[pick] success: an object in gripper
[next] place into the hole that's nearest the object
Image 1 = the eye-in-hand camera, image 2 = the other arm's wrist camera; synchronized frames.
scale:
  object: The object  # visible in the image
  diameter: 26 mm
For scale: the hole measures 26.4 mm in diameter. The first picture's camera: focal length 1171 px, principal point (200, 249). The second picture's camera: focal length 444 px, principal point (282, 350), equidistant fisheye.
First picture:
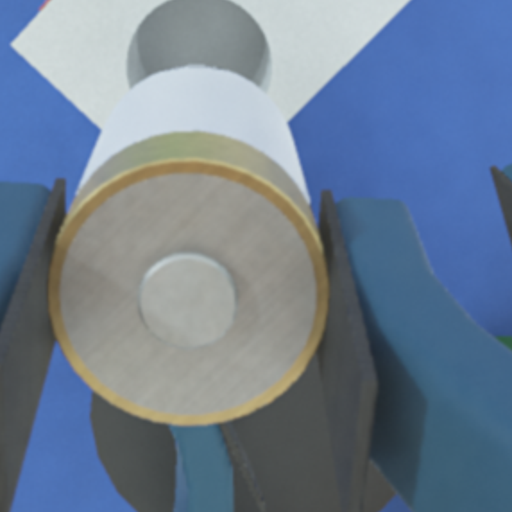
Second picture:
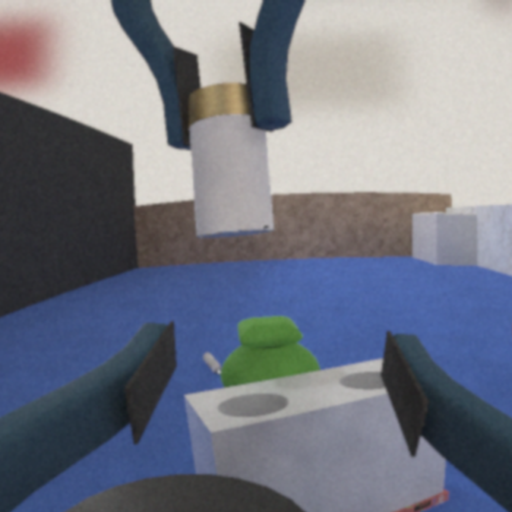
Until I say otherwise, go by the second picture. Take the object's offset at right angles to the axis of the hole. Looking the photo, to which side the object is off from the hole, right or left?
Left
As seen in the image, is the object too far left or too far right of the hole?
Too far left
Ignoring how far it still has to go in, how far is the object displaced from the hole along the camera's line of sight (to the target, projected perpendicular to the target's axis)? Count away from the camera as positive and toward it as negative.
-2.4 mm
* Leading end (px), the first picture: (196, 164)
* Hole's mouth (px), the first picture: (199, 67)
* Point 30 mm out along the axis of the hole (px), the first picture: (196, 99)
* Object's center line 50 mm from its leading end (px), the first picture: (188, 298)
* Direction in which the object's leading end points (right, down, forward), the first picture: [0.01, -0.31, 0.95]
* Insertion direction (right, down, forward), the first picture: [0.01, -0.31, 0.95]
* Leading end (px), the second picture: (235, 234)
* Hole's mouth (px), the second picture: (253, 404)
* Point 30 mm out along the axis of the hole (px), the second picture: (245, 322)
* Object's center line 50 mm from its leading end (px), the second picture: (225, 96)
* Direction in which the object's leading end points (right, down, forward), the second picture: [0.08, 0.98, 0.21]
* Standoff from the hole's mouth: 60.9 mm
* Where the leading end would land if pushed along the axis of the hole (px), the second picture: (251, 406)
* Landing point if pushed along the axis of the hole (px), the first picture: (201, 81)
